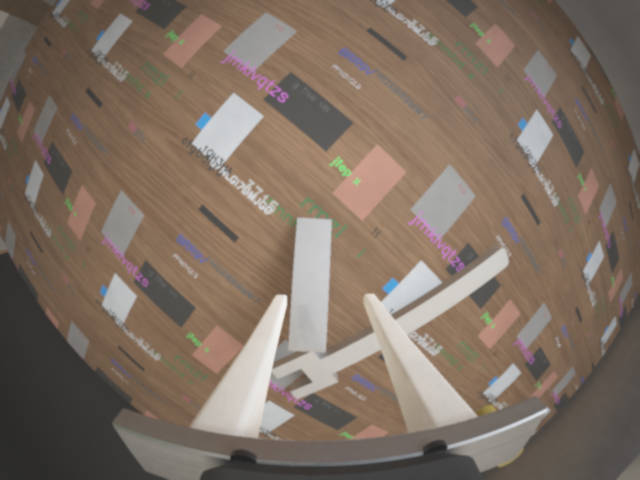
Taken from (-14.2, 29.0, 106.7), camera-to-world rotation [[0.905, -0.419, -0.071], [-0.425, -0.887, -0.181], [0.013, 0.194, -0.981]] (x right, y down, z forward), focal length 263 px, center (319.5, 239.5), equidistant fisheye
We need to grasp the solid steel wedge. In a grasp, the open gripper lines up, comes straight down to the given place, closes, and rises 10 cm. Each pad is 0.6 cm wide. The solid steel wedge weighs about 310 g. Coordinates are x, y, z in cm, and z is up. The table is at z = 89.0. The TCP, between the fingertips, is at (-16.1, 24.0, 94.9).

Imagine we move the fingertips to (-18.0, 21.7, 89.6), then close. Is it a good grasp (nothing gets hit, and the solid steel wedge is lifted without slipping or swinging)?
Yes.

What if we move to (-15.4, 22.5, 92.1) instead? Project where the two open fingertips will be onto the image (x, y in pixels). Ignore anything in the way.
(313, 296) and (375, 294)

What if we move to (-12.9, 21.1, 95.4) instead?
(370, 325) and (439, 320)
